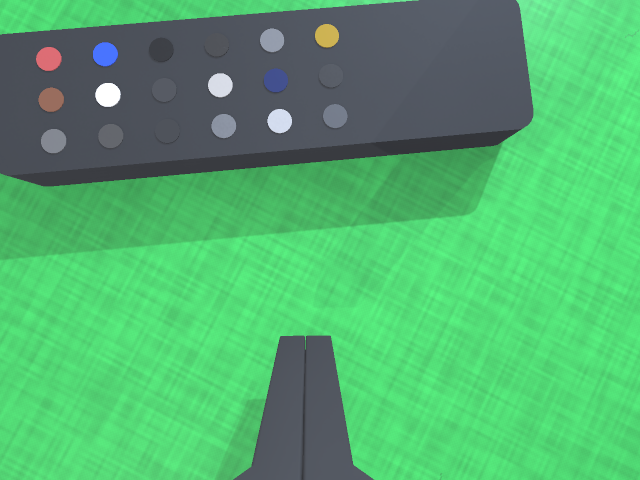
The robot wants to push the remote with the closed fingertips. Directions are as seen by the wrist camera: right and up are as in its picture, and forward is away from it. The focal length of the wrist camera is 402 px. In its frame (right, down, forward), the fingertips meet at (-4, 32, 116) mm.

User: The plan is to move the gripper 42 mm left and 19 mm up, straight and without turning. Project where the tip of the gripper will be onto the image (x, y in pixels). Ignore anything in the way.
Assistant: (158, 283)

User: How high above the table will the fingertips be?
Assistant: 12 mm

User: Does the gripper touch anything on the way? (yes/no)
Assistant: no

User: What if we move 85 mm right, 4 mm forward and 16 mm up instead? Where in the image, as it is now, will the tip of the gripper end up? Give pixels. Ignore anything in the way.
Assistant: (591, 294)

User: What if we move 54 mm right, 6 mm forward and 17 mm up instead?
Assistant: (486, 287)

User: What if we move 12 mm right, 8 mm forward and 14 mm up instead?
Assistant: (345, 296)

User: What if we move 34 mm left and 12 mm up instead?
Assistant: (187, 310)
